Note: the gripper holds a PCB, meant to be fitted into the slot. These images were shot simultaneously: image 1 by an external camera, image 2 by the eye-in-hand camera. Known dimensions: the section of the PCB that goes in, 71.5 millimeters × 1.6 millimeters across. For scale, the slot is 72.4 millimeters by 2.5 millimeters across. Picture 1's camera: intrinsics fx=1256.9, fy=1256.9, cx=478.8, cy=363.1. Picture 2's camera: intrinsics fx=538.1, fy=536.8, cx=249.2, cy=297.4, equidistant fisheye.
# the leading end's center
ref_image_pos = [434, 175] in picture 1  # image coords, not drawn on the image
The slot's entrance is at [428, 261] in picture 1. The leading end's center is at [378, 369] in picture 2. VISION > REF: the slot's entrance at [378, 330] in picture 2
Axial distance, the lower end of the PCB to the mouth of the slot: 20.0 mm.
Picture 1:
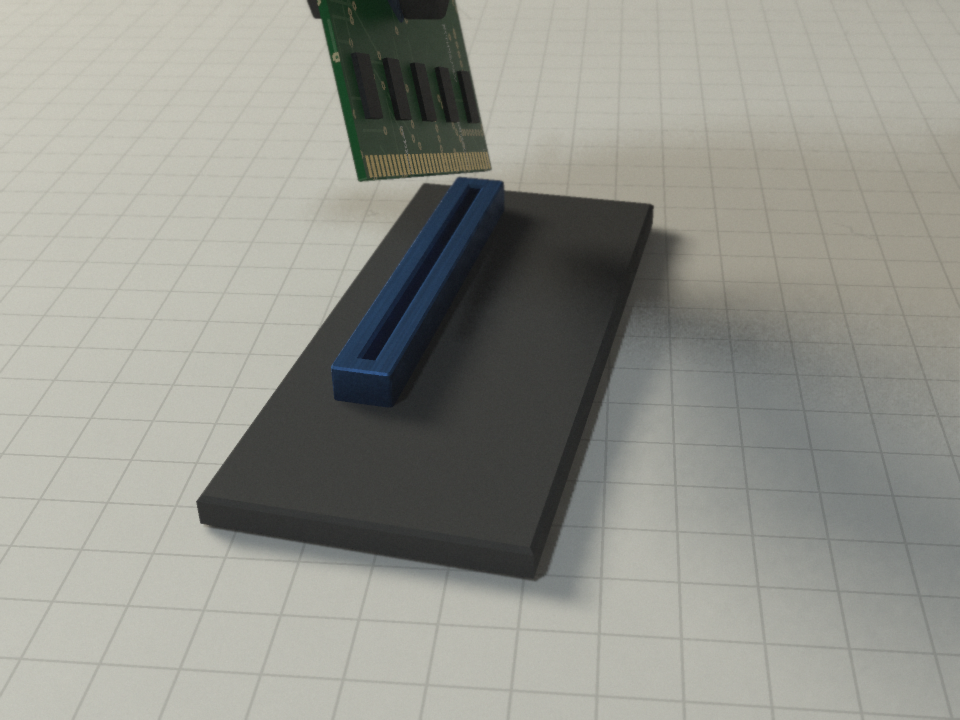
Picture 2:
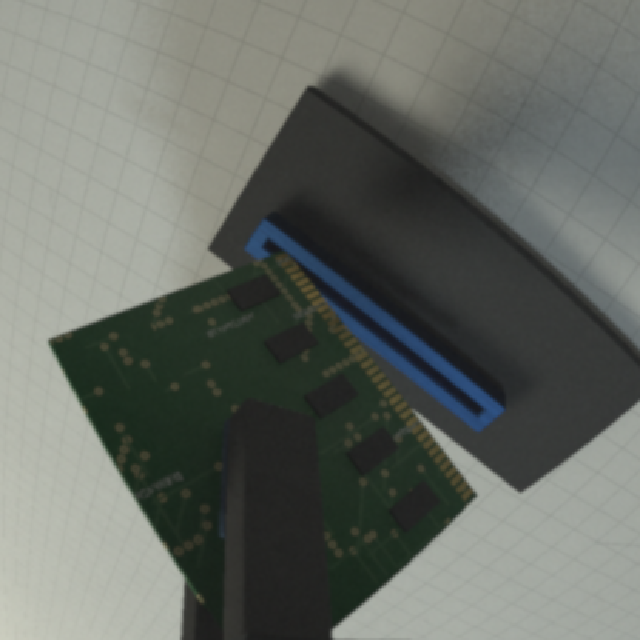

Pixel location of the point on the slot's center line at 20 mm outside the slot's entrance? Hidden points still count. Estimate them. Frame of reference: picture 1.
[423, 168]
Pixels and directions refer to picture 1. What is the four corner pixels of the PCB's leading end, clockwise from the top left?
[361, 182], [370, 179], [490, 170], [483, 172]
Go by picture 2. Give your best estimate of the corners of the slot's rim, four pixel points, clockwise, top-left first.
[270, 241], [482, 408], [476, 414], [265, 248]
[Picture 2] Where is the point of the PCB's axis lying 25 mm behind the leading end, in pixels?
[294, 420]
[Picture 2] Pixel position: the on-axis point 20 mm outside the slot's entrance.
[361, 370]
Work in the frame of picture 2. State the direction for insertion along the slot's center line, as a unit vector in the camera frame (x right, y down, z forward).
[0.39, -0.40, 0.83]
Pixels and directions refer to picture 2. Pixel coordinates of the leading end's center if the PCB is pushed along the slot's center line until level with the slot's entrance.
[393, 328]
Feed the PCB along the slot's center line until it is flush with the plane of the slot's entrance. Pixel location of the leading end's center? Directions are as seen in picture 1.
[439, 269]
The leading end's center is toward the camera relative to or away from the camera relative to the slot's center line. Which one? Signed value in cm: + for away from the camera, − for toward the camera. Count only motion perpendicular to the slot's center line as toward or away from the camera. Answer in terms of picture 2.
-0.21
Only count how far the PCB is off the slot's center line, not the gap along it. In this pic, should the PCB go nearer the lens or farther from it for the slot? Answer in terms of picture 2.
Farther
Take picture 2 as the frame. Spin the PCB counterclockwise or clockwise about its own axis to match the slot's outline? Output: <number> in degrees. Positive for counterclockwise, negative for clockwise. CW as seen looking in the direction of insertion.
-1
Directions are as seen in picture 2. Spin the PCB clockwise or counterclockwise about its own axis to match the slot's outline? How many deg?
Clockwise, 1 degree
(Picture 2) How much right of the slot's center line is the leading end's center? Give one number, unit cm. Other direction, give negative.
0.34
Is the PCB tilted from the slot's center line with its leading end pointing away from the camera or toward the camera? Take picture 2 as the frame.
Toward
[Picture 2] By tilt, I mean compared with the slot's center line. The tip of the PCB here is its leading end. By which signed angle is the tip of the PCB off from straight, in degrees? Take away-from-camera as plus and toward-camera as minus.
-11°
